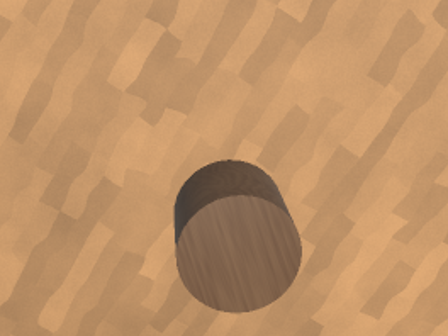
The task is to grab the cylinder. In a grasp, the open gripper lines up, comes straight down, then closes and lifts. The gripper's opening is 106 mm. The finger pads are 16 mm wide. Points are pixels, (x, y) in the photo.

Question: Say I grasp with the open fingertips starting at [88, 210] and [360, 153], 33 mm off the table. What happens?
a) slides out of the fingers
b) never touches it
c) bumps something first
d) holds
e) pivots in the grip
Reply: a
